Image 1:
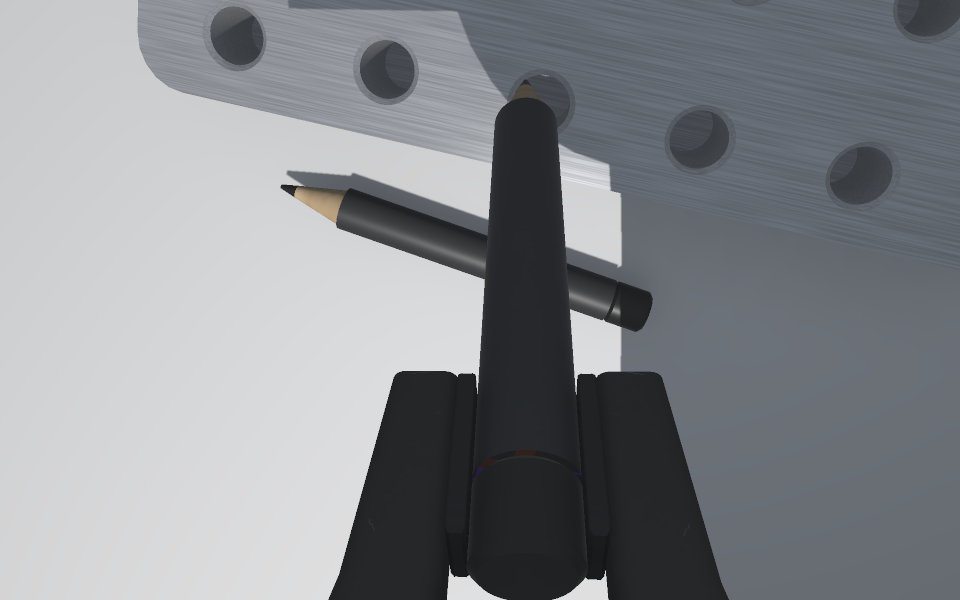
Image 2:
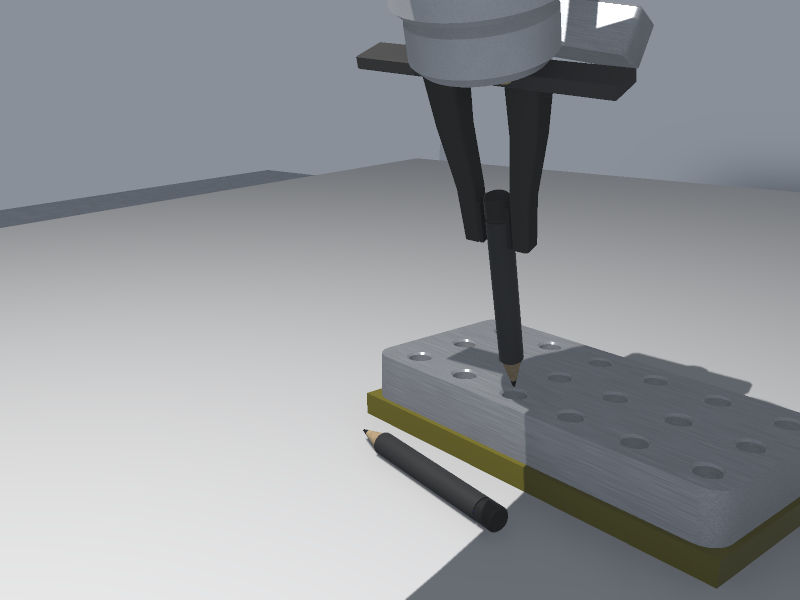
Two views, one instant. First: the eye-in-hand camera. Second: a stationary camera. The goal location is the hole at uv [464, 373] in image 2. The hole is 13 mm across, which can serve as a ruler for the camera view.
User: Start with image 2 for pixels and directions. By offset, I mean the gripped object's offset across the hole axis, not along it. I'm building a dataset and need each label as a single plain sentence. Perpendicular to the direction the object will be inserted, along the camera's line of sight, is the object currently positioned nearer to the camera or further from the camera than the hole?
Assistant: It is positioned nearer to the camera.
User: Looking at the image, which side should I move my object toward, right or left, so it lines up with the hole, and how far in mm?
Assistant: Left, 26.3 mm
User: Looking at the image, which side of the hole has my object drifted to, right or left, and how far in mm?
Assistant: Right, 26.3 mm
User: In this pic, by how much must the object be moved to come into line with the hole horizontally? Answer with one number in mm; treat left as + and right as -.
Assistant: +26.3 mm
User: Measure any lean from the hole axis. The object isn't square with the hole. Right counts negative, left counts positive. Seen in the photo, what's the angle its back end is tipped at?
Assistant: 6°
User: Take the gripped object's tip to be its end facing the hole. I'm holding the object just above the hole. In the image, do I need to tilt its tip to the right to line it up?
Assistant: No
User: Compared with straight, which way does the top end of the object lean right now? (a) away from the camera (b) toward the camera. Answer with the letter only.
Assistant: b
